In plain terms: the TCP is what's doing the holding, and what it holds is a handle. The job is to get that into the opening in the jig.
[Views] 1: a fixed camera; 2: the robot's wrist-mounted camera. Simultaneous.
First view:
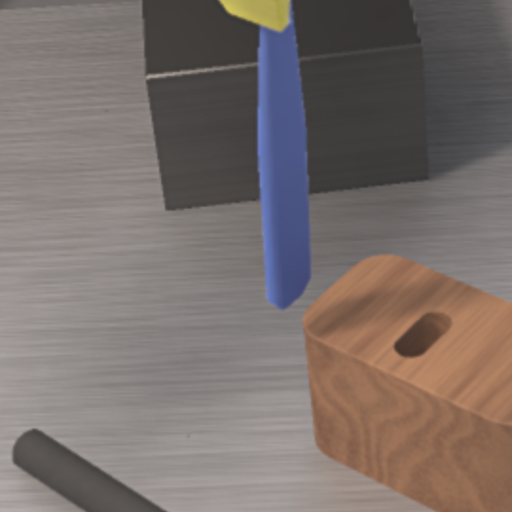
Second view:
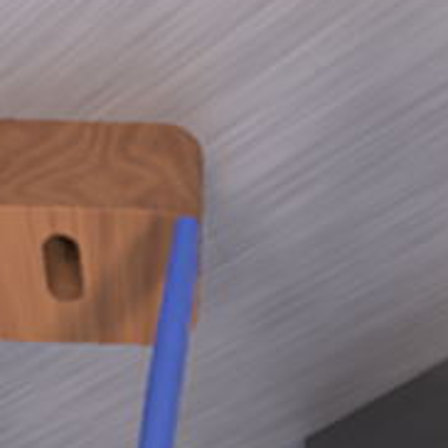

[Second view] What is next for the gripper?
Tilt the handle's rear end 3° to the right, pivoting on its leading end. Move the handle 23.6 mm to the left and 19.3 mm further from the camera. Then push it straight in.
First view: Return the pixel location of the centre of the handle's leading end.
(289, 299)
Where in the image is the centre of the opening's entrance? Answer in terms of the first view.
(423, 334)
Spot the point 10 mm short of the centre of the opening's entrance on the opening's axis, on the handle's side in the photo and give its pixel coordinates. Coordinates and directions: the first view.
(421, 301)
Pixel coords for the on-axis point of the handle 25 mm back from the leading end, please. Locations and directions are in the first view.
(285, 215)
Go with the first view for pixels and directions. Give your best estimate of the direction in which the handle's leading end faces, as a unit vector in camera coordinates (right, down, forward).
[0.05, 0.79, 0.61]
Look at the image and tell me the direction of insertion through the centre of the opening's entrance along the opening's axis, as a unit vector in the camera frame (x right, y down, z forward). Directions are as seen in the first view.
[0.09, 0.81, 0.59]
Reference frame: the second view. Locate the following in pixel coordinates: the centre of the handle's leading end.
(188, 236)
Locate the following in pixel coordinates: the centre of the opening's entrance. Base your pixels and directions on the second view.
(63, 269)
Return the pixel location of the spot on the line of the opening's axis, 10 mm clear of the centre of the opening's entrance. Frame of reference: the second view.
(56, 297)
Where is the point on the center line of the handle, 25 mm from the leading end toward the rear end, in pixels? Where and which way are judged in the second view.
(176, 318)
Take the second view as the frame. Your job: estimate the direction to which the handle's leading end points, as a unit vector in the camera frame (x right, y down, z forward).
[0.08, -0.69, 0.71]
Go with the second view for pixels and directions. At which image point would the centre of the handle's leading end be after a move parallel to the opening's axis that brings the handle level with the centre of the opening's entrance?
(190, 211)
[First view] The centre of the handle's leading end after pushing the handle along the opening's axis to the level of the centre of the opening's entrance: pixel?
(293, 328)
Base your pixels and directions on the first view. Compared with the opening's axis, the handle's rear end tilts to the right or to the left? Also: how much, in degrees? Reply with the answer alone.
3° right
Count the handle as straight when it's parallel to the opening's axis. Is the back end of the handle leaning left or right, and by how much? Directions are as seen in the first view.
Right, 3°
